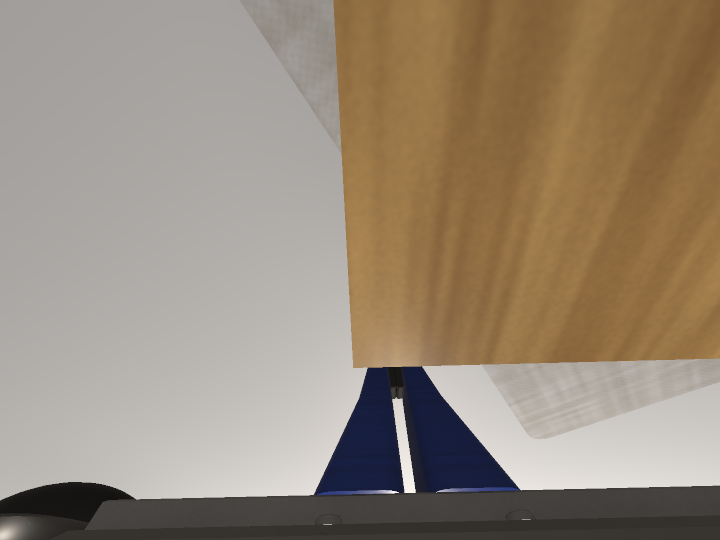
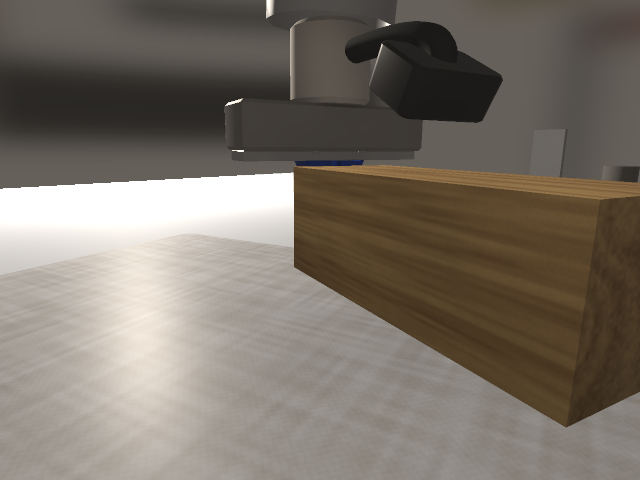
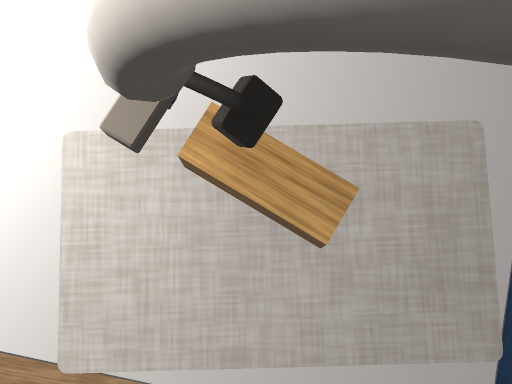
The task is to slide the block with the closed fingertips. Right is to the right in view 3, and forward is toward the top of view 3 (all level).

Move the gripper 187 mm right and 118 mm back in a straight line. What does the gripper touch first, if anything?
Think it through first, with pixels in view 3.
Path of the gripper's tip: (170, 103) to (364, 223)
Height above the table: 6 mm to 6 mm
After 33 mm, a finger hits the block at (194, 127).
Answer: The block
